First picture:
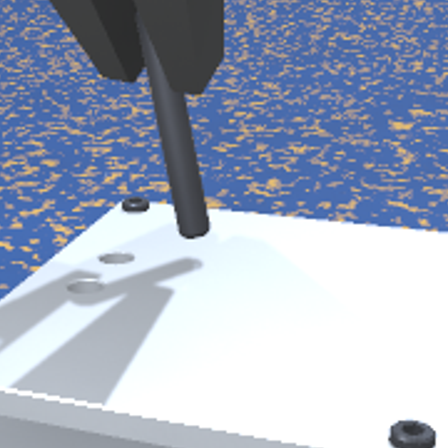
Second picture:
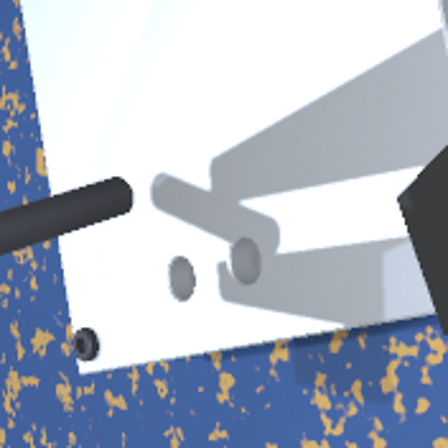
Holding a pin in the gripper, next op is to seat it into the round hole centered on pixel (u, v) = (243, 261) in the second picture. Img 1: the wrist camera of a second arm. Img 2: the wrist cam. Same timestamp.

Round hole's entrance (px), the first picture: [85, 285]
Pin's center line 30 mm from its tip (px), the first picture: [167, 90]
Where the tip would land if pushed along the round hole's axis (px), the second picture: [149, 192]

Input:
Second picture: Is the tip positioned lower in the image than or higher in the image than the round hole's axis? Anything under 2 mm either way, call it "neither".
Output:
Higher

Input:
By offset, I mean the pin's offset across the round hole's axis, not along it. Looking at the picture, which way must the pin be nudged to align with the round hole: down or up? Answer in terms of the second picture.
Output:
Down
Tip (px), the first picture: [195, 235]
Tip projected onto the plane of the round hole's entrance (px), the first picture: [195, 258]

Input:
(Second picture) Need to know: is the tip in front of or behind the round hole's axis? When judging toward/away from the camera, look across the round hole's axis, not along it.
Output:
Behind

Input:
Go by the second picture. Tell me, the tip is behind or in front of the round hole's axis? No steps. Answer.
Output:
Behind

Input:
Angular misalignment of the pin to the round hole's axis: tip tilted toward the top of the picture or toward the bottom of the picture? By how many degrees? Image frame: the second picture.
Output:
Up, 12.6°

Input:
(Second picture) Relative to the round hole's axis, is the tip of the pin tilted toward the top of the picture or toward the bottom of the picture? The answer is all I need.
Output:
Up
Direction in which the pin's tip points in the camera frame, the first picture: [0.21, 0.96, 0.21]
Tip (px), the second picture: [125, 193]
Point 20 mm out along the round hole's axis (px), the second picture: [140, 271]
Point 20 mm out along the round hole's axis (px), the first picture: [82, 187]

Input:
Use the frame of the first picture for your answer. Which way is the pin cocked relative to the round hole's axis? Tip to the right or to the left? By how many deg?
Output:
Right, 10.6°

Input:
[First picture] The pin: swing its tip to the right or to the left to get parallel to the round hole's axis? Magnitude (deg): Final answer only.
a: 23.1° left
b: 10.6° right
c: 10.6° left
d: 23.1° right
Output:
c
